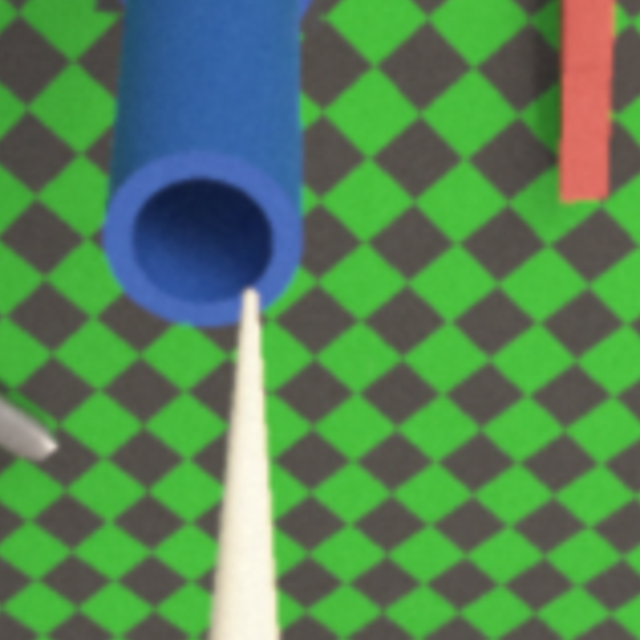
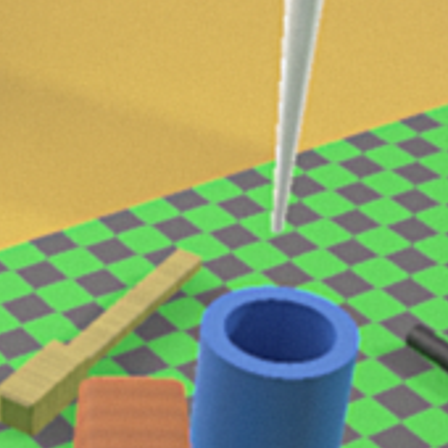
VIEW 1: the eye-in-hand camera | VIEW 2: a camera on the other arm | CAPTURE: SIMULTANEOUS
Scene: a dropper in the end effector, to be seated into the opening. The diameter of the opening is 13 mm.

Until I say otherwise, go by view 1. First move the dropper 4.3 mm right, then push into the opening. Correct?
No. That move goes the wrong way. Shift the dropper 4.3 mm left. Then guide it straight in.
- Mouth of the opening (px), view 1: x=202, y=242
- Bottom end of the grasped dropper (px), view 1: x=249, y=296
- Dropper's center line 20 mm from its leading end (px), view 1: x=247, y=445
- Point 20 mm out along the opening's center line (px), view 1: x=196, y=383
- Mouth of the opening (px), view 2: x=280, y=330
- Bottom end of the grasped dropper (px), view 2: x=277, y=230
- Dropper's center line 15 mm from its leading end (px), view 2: x=291, y=112
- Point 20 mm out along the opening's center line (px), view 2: x=301, y=180
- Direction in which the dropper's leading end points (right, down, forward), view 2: [-0.01, 0.81, 0.59]
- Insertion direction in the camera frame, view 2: [-0.02, 0.81, 0.59]
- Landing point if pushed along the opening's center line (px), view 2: x=267, y=306
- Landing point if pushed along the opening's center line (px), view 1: x=251, y=224
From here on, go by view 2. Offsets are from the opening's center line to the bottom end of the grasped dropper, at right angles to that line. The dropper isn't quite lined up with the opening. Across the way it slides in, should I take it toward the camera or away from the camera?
toward
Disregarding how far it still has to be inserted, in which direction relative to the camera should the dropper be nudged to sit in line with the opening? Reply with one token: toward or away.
toward
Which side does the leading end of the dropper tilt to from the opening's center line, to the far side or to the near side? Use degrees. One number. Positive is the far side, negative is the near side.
0
